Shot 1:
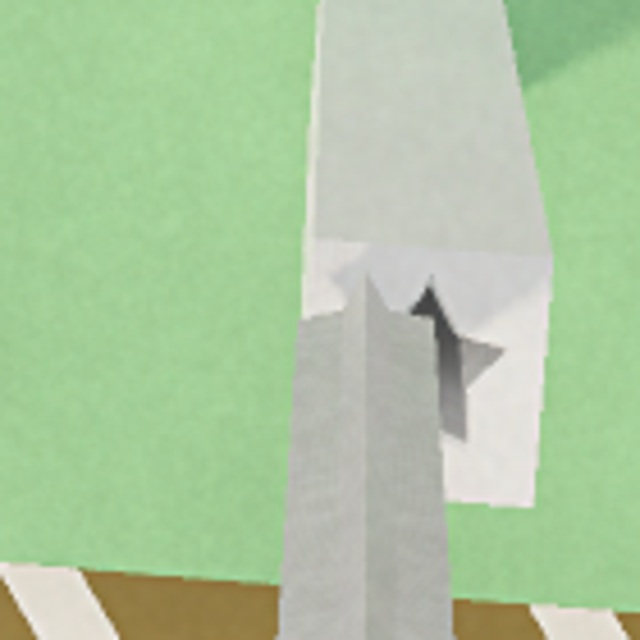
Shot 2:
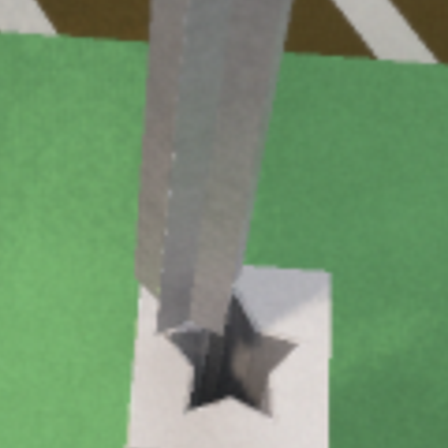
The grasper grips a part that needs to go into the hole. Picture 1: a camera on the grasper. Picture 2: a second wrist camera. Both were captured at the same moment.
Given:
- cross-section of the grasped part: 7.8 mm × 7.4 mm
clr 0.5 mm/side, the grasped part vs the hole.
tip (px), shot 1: [365, 341]
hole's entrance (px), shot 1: [423, 373]
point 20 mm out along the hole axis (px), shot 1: [434, 555]
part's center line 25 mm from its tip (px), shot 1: [365, 579]
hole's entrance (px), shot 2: [232, 357]
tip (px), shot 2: [187, 292]
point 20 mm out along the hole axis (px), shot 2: [256, 247]
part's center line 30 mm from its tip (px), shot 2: [212, 97]
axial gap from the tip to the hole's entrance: 3.8 mm
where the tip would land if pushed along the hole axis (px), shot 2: [184, 311]
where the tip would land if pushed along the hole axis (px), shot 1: [365, 312]
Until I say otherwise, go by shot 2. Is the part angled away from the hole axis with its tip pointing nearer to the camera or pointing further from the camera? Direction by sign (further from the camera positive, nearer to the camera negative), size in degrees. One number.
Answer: 0
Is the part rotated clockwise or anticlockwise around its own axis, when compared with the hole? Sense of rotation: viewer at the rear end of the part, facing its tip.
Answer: anticlockwise
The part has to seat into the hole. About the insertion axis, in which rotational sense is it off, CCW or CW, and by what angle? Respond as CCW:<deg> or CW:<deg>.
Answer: CCW:5
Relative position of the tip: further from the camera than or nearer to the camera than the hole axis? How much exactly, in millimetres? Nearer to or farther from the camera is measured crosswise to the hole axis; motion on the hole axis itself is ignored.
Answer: further, 2.8 mm
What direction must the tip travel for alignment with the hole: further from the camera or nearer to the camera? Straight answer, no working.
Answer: nearer
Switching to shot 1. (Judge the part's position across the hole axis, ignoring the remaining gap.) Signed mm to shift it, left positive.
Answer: -3.3 mm
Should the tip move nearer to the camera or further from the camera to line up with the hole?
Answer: further
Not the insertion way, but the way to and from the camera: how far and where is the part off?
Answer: 3.7 mm too close to the camera
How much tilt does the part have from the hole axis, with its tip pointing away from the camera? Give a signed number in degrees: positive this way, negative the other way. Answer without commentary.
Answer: 0
